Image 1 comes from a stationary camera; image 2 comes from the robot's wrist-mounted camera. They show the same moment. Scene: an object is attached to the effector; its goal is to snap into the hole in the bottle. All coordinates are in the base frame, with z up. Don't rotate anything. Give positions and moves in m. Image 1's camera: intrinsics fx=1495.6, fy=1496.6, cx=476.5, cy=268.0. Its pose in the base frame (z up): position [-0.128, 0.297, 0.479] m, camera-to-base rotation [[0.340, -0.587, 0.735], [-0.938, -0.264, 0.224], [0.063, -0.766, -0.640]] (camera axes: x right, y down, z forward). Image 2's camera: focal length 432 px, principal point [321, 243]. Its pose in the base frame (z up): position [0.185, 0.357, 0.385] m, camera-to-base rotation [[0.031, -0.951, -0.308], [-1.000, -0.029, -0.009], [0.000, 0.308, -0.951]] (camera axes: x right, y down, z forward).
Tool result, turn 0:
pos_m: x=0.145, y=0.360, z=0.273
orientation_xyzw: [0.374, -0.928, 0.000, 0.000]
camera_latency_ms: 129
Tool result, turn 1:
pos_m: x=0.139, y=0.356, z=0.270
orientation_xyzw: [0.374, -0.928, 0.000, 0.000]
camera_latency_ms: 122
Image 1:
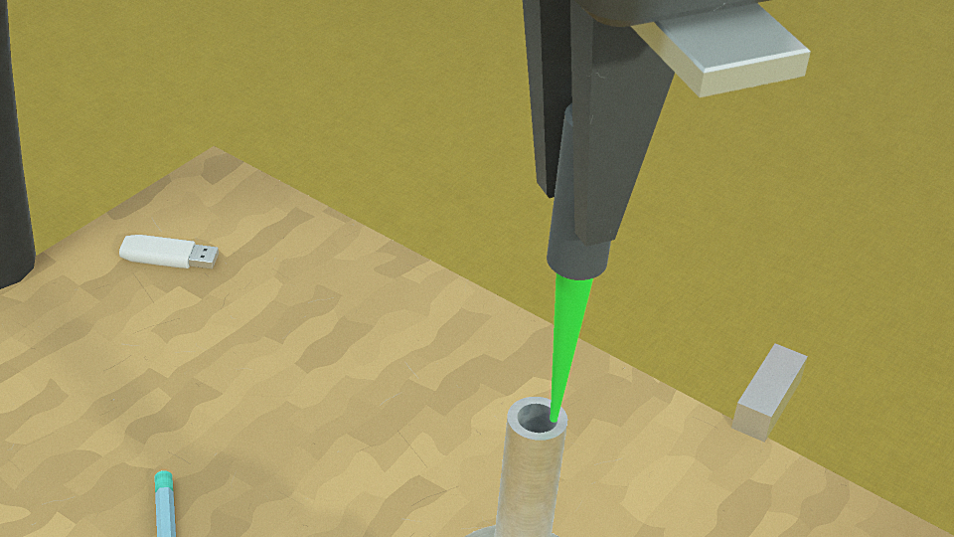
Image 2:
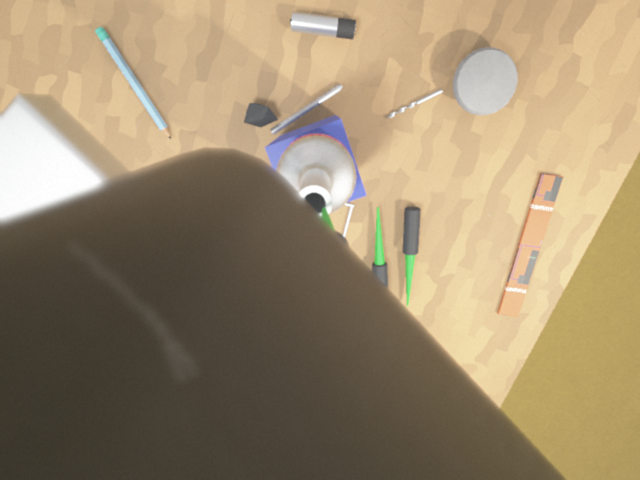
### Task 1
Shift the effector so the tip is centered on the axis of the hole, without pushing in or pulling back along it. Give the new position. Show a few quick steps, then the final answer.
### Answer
Now at x=0.139, y=0.356, z=0.270
Move by x=0.002, y=0.005, z=0.000
x: 0.139 + 0.002 = 0.141
y: 0.356 + 0.005 = 0.361
z: 0.270 + 0.000 = 0.270
=> x=0.141, y=0.361, z=0.270

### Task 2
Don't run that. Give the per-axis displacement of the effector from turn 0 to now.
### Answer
x=-0.006, y=-0.004, z=-0.003

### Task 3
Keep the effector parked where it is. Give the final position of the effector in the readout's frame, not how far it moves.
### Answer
x=0.139, y=0.356, z=0.270
